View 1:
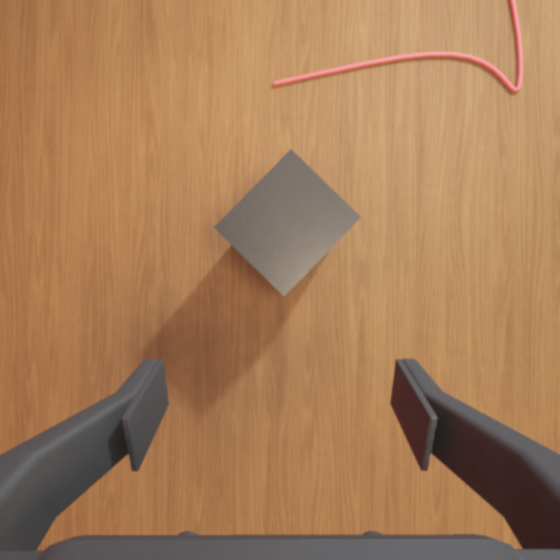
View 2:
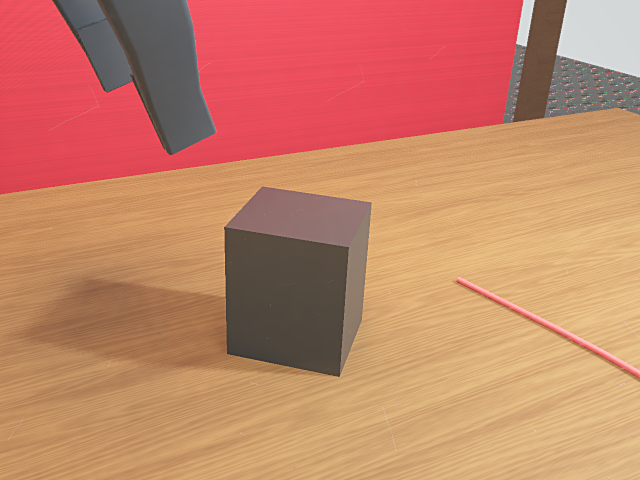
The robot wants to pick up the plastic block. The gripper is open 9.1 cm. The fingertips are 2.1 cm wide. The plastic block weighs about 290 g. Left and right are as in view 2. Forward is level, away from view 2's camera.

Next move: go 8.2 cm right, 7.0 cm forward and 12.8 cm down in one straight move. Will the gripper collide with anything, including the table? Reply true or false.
true
